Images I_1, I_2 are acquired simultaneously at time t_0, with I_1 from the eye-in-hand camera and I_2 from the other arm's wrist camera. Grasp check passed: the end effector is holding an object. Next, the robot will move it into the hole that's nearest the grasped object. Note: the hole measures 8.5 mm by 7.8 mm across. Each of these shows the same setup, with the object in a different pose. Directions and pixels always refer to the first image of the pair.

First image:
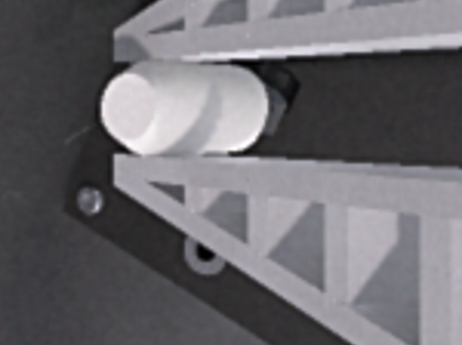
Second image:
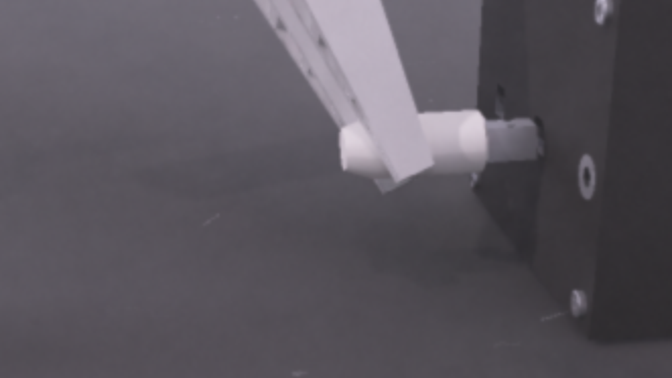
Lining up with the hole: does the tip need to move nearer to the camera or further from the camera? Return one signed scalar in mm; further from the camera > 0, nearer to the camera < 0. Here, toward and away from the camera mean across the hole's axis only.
-1.3
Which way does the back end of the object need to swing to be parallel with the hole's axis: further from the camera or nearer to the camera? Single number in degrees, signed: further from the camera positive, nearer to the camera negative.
-2
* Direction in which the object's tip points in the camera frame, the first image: [0.56, 0.01, 0.83]

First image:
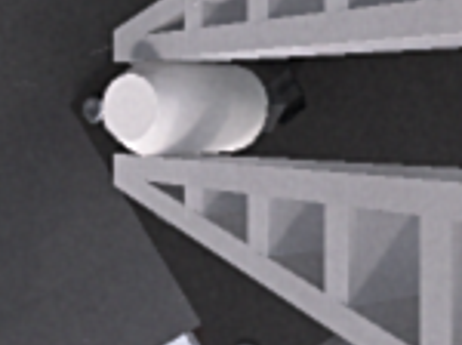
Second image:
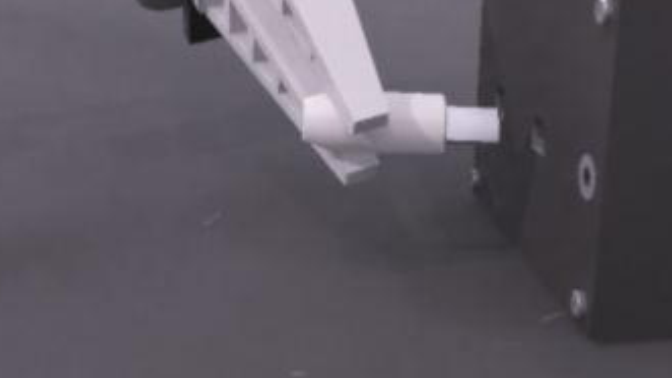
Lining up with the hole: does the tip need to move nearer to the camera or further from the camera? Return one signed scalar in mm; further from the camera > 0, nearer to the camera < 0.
1.2
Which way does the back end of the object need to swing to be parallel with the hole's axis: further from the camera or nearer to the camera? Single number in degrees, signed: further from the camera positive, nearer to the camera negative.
4
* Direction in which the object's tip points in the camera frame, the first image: [0.55, 0.00, 0.83]

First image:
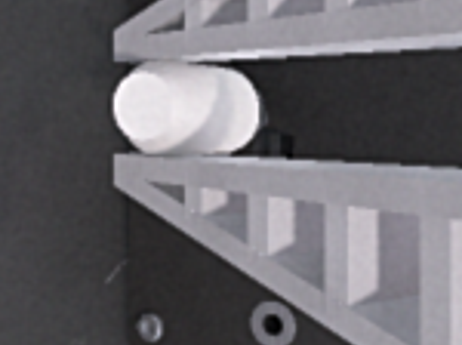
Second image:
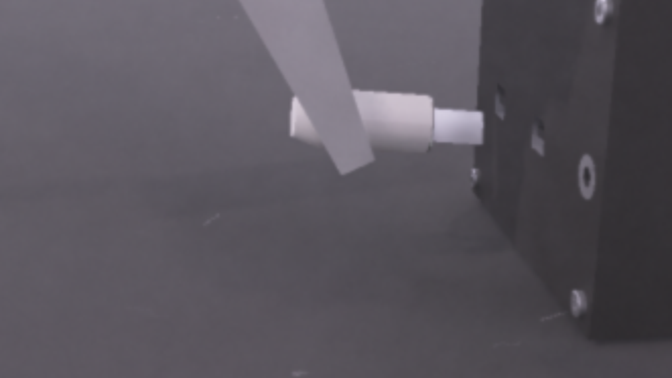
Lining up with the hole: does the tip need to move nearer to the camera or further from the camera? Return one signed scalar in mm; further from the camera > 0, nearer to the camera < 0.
-0.1
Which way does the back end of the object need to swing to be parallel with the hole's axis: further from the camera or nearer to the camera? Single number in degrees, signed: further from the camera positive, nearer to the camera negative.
5
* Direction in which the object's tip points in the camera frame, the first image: [0.45, 0.02, 0.89]

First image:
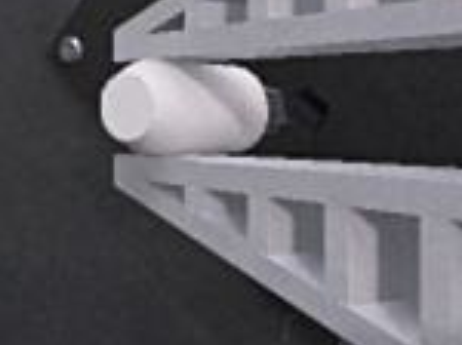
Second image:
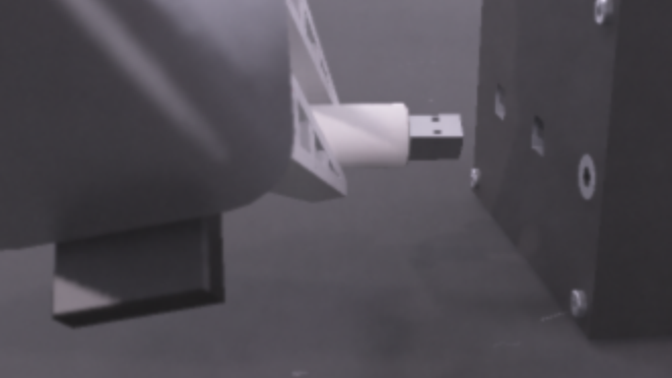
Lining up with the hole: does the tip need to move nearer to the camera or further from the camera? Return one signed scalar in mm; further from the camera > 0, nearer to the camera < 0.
0.2
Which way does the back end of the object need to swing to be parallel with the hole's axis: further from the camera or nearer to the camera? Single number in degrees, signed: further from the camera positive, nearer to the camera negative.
-1
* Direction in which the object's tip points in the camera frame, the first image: [0.57, 0.02, 0.82]
